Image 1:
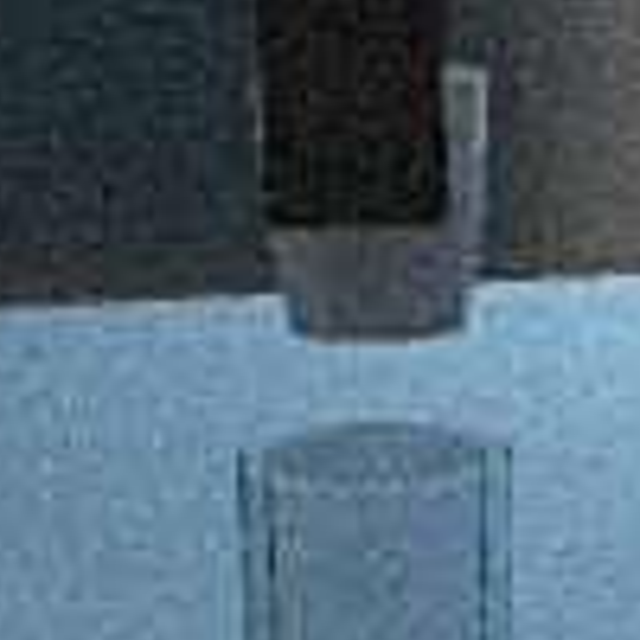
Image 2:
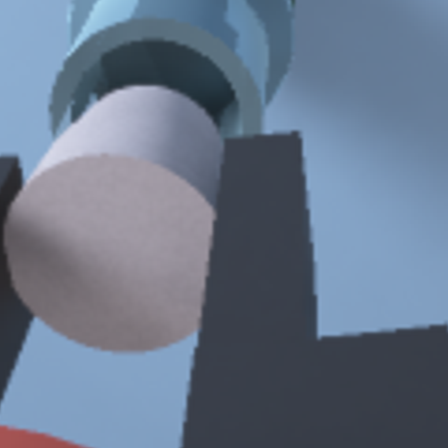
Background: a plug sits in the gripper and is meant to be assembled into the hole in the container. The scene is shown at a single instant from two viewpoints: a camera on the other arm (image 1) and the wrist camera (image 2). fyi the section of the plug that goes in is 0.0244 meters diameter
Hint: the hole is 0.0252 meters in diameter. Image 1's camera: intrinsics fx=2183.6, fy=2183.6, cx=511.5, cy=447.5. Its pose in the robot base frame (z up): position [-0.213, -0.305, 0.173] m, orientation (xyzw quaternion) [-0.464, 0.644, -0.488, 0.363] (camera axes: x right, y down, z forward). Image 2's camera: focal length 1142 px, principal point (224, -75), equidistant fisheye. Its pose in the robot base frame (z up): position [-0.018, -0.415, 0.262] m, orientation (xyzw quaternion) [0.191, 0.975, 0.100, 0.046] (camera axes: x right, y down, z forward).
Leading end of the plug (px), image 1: (379, 326)
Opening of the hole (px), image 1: (374, 455)
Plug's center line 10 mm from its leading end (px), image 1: (375, 238)
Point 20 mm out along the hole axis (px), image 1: (368, 284)
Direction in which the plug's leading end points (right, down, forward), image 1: [0.02, 0.97, 0.23]
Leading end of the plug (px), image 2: (149, 155)
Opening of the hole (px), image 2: (155, 120)
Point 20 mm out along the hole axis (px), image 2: (138, 177)
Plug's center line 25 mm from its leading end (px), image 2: (119, 245)
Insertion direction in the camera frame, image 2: [0.05, -0.21, 0.98]
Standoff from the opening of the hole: 15.4 mm
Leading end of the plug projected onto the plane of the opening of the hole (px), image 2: (161, 113)
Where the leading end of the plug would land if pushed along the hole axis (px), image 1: (383, 457)

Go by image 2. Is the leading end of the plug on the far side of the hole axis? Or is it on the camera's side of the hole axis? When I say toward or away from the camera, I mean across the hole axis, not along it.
Camera's side

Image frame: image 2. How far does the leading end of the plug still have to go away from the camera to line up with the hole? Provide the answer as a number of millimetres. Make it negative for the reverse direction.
1.4

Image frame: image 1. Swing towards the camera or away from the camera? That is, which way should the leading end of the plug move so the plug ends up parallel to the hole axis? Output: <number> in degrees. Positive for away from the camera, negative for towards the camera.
1.5
